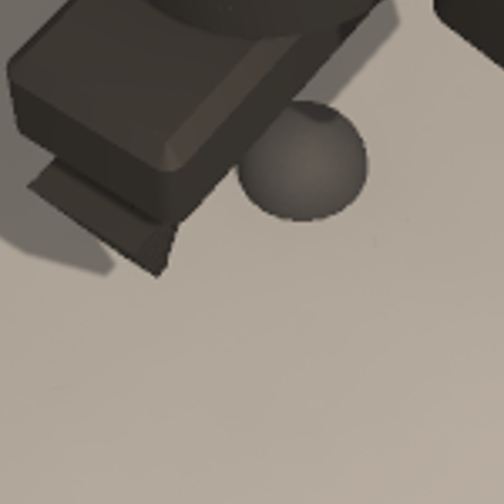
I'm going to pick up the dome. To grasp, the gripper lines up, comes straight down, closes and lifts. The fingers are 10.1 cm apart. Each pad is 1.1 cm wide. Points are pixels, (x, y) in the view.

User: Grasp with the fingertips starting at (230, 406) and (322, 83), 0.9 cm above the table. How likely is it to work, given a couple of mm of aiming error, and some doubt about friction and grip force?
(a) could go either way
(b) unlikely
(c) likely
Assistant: a
